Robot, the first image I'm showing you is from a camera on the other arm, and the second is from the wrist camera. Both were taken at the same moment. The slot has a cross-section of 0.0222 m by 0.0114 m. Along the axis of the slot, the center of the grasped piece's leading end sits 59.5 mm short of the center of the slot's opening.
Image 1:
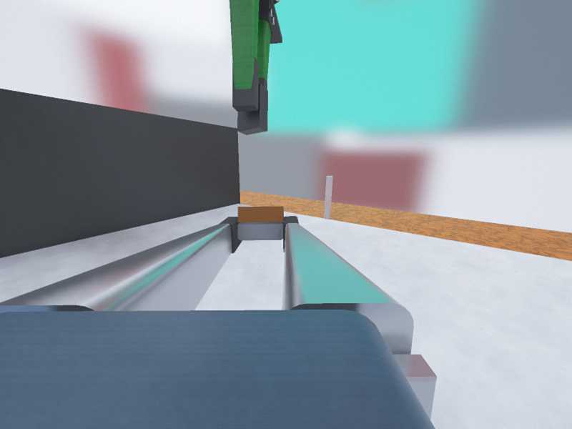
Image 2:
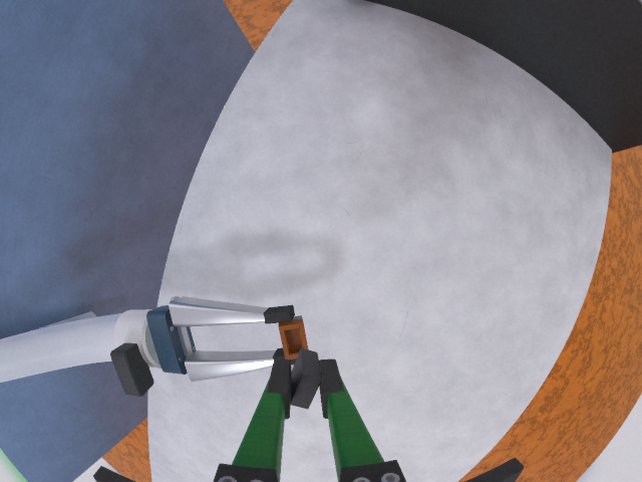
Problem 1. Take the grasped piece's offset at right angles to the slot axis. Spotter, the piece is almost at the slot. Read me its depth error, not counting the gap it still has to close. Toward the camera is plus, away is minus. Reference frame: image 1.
-5.5 mm
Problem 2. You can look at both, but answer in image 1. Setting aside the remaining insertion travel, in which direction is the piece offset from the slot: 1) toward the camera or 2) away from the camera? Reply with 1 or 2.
2
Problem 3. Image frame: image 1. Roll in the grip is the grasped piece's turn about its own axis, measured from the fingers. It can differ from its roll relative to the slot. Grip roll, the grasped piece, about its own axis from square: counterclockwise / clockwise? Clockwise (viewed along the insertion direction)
Clockwise
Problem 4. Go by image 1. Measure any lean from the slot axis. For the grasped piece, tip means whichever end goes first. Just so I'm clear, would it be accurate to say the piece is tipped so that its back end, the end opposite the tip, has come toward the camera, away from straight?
Yes
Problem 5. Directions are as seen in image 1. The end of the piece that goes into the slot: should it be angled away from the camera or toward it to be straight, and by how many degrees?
Toward the camera, 3°
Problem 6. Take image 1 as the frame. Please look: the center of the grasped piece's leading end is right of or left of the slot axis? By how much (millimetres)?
Left, 7.1 mm
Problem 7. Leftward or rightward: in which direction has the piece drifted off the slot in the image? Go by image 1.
Leftward
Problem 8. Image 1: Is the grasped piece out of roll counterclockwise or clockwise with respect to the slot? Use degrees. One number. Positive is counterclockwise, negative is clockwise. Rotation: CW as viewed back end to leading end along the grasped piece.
-29
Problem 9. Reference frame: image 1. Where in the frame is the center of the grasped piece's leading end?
(252, 131)
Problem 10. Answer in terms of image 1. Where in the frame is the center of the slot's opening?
(262, 207)
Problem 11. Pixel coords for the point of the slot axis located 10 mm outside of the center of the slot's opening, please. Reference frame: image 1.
(262, 194)
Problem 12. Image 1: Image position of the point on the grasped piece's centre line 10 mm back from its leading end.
(252, 118)
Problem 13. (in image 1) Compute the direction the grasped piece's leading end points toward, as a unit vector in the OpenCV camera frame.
[-0.02, 1.00, 0.03]
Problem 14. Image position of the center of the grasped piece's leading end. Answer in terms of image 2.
(303, 364)
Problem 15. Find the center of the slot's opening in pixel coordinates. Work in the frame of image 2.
(294, 341)
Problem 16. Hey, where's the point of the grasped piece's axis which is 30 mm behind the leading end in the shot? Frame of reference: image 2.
(305, 390)
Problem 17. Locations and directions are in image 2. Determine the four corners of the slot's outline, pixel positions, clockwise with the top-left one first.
(285, 331), (298, 328), (303, 352), (290, 354)
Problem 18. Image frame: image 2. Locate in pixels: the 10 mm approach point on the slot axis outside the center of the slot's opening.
(294, 346)
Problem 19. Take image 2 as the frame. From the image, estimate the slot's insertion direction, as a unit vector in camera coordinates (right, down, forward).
[-0.14, 0.02, 0.99]
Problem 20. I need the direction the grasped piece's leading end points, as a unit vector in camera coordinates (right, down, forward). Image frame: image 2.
[-0.09, -0.01, 1.00]
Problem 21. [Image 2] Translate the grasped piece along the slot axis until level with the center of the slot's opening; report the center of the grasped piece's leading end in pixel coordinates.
(297, 332)
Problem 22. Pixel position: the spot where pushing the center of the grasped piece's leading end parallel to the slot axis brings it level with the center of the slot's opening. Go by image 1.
(252, 207)
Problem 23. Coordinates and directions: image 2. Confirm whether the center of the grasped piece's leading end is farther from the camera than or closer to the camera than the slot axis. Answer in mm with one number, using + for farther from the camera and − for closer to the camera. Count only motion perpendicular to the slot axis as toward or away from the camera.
-8.0
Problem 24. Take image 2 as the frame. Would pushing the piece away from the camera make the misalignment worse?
No
